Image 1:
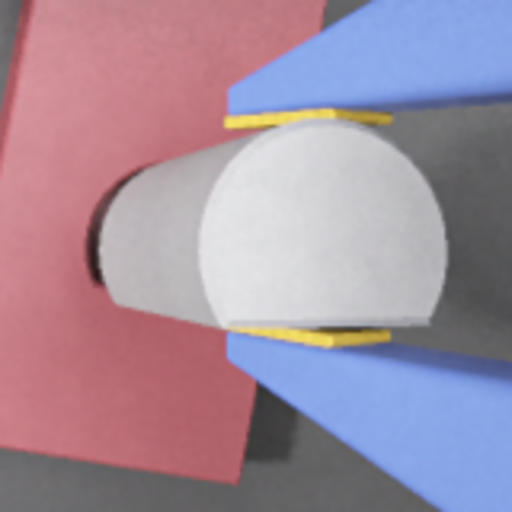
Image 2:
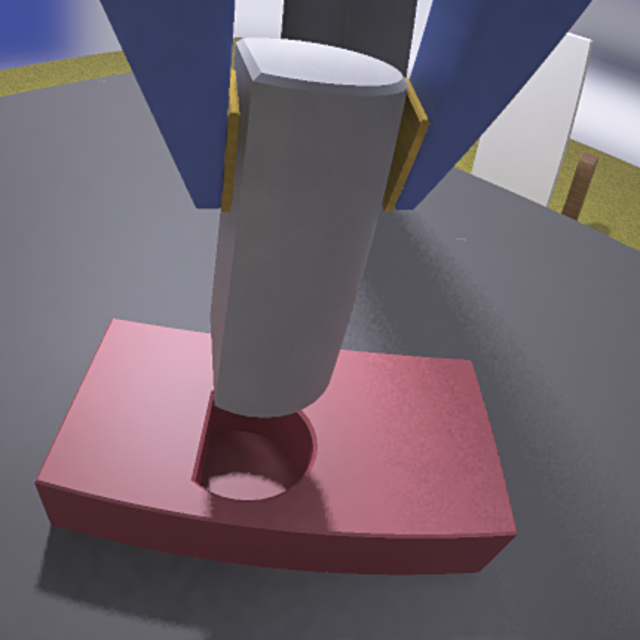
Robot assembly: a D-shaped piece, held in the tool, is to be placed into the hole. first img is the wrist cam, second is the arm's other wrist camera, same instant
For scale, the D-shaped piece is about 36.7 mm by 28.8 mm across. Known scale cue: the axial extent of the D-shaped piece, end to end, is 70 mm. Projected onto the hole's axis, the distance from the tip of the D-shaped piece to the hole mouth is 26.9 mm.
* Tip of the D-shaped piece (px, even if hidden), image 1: (188, 250)
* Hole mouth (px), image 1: (170, 248)
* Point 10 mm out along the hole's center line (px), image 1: (182, 249)
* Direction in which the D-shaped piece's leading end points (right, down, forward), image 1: [-0.19, 0.05, 0.98]
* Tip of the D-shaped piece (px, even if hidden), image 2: (255, 360)
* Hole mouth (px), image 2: (245, 439)
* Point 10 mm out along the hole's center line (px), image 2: (248, 416)
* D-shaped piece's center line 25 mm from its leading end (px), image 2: (271, 275)
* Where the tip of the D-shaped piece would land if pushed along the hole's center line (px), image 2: (245, 429)
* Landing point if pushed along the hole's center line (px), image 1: (155, 247)

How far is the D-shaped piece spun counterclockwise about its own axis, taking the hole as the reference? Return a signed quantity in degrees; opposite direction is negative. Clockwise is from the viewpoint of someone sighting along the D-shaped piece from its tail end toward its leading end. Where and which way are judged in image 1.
11

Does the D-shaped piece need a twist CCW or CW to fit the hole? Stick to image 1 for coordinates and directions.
It needs an 11° twist CW.

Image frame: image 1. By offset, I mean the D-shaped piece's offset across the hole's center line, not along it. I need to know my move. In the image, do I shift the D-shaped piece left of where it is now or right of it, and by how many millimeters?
Right of it, 3.4 mm

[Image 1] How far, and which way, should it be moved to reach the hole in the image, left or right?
3.4 mm right

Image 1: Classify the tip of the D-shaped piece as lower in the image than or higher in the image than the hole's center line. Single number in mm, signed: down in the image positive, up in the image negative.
-0.2

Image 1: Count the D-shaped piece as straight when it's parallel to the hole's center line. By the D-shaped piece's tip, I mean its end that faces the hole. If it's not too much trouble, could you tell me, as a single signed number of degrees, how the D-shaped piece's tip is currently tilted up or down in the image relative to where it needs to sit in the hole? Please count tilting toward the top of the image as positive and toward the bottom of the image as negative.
-2°

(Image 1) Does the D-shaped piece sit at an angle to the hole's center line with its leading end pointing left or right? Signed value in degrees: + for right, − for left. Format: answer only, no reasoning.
0

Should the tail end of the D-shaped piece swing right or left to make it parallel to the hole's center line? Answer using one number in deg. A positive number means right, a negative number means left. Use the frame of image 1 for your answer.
0
